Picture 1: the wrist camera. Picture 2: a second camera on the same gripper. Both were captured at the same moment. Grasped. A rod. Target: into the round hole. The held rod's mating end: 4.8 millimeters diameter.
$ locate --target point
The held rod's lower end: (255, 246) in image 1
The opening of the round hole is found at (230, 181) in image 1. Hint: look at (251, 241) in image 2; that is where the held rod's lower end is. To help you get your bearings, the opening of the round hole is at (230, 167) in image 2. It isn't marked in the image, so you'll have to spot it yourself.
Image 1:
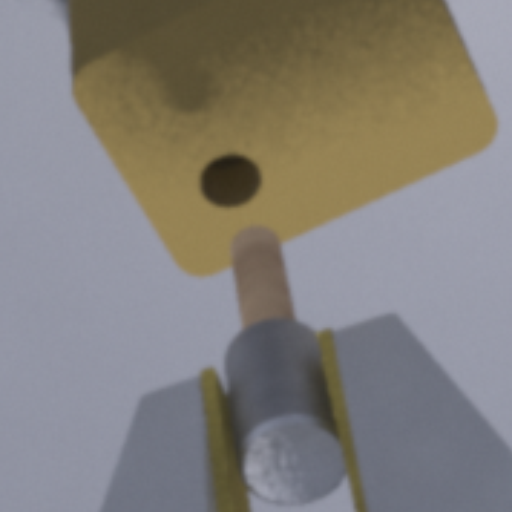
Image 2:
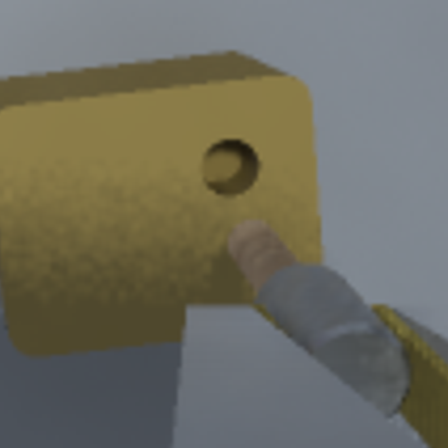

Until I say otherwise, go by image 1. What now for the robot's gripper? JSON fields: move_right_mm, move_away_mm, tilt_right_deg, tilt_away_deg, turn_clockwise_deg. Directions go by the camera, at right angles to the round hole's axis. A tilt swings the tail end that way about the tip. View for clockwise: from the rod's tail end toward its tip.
{"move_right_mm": -1.2, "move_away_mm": 4.2, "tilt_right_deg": 0, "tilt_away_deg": 4, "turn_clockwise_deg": 0}
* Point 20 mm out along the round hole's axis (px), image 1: (249, 286)
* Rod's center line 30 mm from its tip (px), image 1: (286, 423)
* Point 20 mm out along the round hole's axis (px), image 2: (273, 203)
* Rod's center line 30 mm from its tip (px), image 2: (334, 352)
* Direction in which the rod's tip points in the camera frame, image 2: [0.01, -0.24, 0.97]
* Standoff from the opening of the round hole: 19.8 mm
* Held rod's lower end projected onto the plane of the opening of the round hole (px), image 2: (211, 201)
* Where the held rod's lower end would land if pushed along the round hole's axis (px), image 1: (235, 145)
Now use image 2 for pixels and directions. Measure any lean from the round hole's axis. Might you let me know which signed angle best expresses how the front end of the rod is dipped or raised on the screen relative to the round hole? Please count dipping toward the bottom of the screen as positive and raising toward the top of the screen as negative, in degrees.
-4°
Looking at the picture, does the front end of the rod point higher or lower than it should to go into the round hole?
higher
